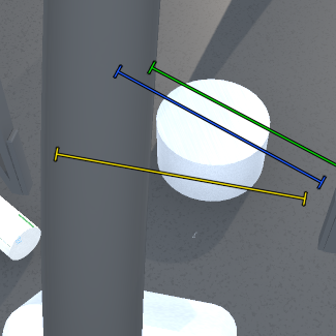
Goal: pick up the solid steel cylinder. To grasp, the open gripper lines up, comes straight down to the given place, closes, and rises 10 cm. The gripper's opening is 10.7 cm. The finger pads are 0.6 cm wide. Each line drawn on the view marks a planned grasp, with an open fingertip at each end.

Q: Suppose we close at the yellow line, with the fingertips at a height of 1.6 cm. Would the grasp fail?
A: Yes.
